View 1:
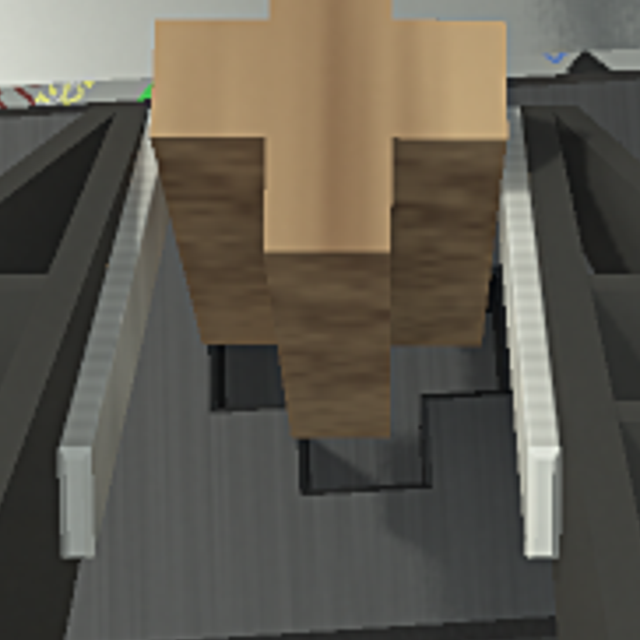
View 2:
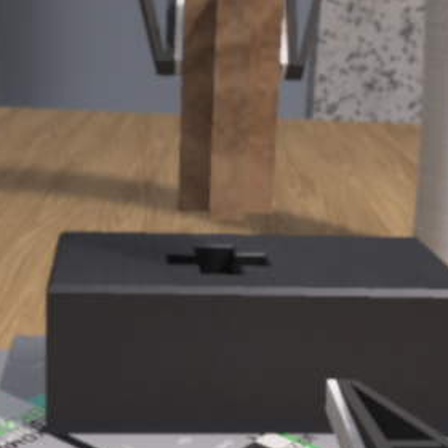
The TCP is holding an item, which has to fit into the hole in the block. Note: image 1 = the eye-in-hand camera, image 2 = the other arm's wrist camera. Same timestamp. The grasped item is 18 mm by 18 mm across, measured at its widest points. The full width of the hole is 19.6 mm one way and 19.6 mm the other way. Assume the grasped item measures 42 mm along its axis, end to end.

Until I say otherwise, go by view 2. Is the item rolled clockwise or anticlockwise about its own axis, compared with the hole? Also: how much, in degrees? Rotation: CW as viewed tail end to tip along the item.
clockwise, 4°
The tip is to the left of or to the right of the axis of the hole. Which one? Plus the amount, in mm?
right, 1 mm
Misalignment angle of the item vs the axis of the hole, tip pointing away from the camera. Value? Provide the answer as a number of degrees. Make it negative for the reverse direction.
1
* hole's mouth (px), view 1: (358, 338)
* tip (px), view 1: (342, 297)
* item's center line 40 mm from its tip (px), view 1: (330, 91)
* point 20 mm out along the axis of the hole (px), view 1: (353, 262)
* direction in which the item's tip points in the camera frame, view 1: [-0.01, 0.46, 0.89]
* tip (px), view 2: (224, 208)
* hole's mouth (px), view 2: (217, 258)
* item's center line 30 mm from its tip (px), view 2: (230, 51)
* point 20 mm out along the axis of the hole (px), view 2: (221, 158)
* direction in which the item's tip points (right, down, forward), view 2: [-0.03, 0.96, 0.28]
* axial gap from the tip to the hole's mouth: 10 mm
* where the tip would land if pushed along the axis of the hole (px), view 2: (221, 259)
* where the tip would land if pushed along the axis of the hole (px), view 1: (345, 334)
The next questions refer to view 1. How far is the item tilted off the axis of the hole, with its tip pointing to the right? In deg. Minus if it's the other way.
0
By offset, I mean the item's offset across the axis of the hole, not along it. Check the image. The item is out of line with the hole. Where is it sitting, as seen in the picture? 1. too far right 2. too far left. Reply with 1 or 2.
2
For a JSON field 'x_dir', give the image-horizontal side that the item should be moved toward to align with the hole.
right
